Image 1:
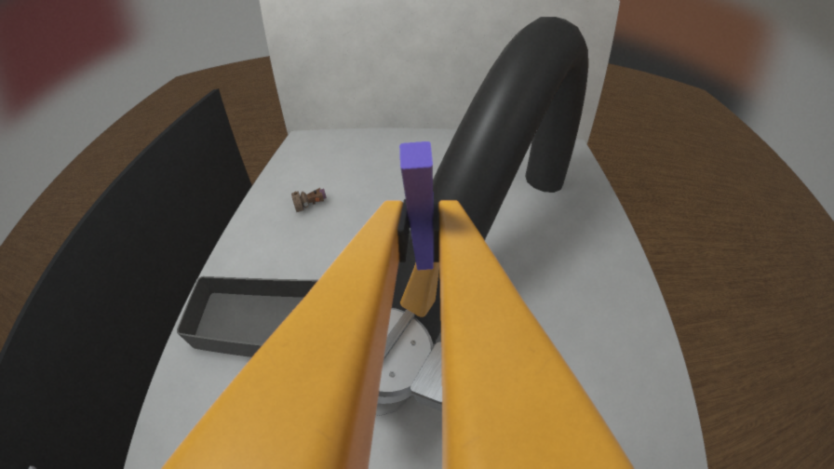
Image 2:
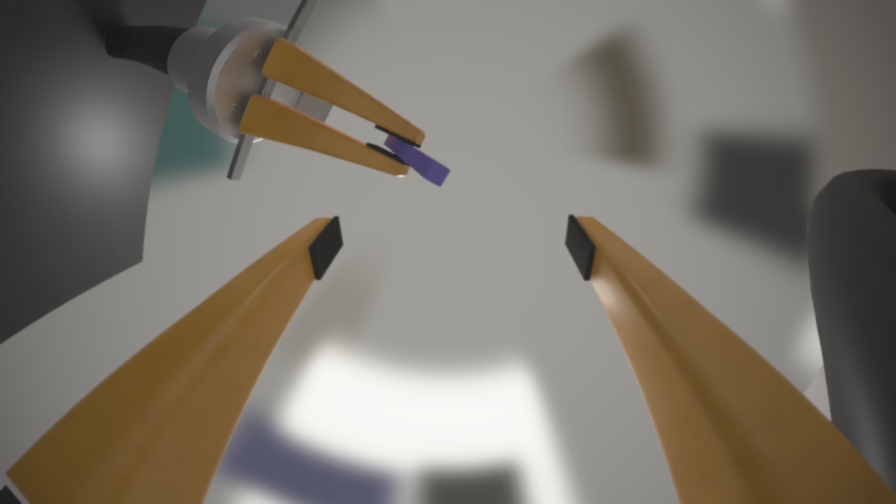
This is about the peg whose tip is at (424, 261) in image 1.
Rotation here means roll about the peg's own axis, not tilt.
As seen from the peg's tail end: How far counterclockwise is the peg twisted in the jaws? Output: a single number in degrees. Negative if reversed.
4.4
